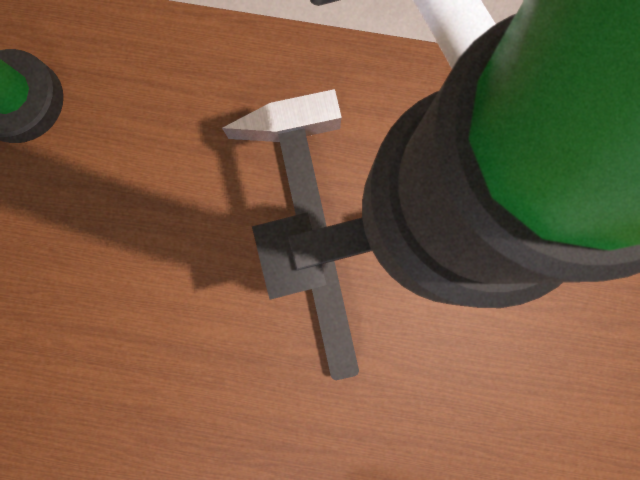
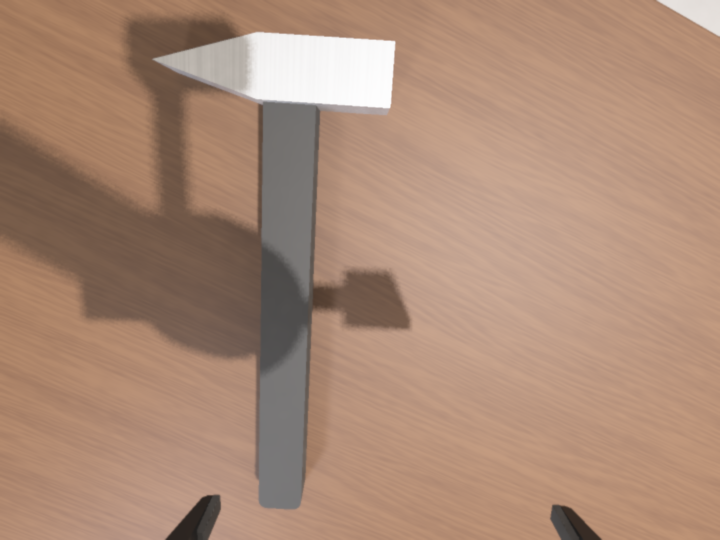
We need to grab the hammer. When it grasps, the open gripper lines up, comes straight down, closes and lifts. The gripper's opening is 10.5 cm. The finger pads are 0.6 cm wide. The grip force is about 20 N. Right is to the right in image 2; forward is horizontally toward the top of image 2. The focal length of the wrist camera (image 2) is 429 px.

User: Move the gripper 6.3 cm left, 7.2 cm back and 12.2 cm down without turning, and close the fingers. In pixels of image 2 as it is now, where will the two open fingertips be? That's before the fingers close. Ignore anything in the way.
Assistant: [192, 452] and [357, 457]

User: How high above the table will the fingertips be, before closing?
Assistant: 0.4 cm

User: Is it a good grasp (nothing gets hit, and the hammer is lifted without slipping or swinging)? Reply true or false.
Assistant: false

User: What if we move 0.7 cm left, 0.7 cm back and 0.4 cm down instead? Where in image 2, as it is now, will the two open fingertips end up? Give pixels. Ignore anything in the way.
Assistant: [206, 509] and [523, 518]

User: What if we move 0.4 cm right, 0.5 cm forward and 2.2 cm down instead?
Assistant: [251, 445] and [538, 453]

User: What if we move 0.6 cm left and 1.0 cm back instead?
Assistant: [204, 528] and [527, 538]
